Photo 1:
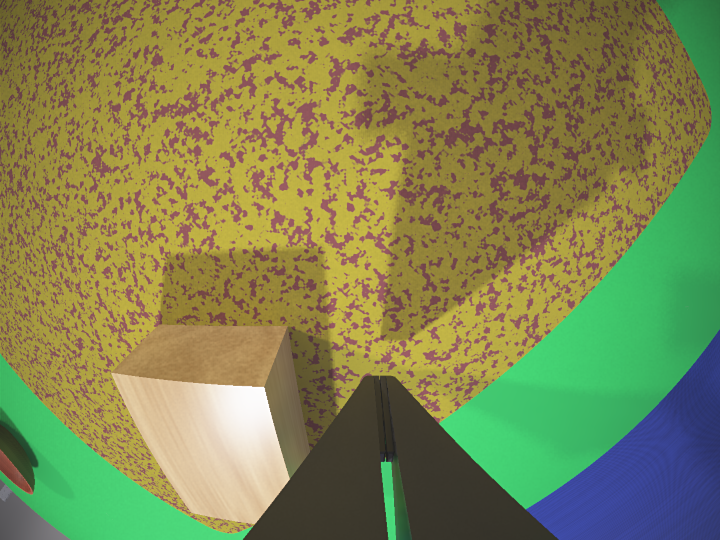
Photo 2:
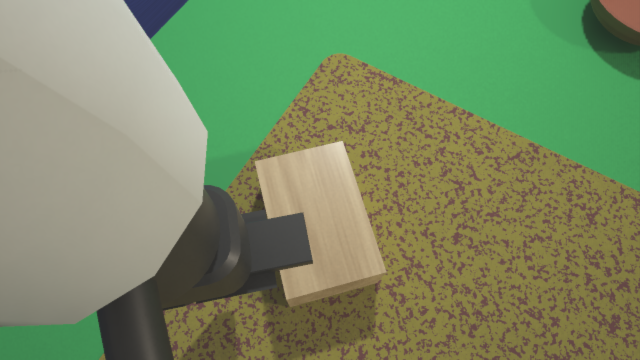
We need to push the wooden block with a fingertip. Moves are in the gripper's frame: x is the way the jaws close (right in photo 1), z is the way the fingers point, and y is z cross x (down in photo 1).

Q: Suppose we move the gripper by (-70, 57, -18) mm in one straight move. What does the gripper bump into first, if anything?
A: The wooden block

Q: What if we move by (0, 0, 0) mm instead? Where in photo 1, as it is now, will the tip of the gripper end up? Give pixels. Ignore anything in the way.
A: (379, 379)
